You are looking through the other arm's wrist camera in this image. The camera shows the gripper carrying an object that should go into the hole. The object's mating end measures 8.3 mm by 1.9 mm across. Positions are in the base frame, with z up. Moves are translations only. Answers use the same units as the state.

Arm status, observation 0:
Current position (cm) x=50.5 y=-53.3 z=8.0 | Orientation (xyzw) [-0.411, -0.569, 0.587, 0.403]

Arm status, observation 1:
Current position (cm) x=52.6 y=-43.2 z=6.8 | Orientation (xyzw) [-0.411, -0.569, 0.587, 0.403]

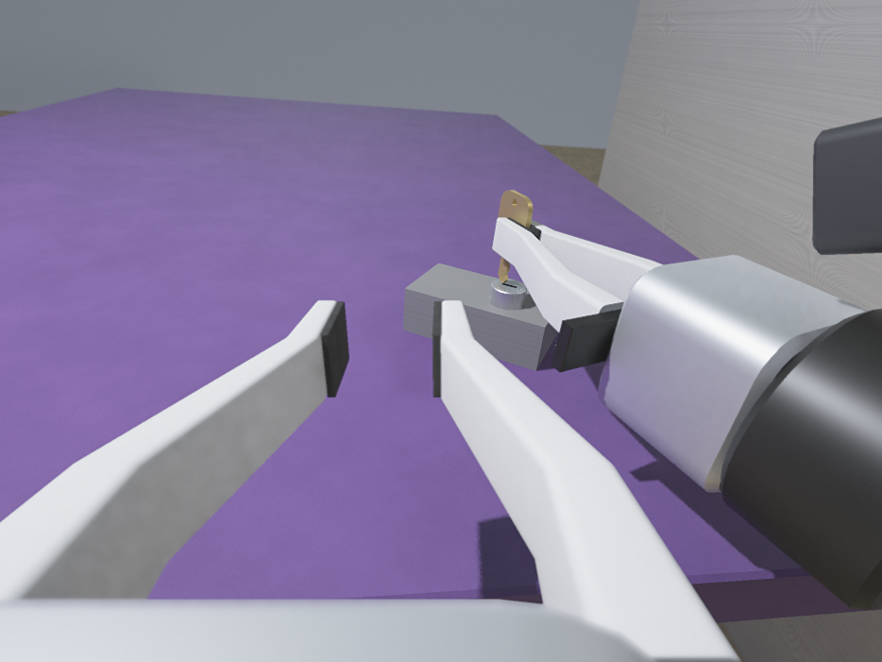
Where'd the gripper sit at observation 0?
x=50.5 y=-53.3 z=8.0
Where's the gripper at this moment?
x=52.6 y=-43.2 z=6.8
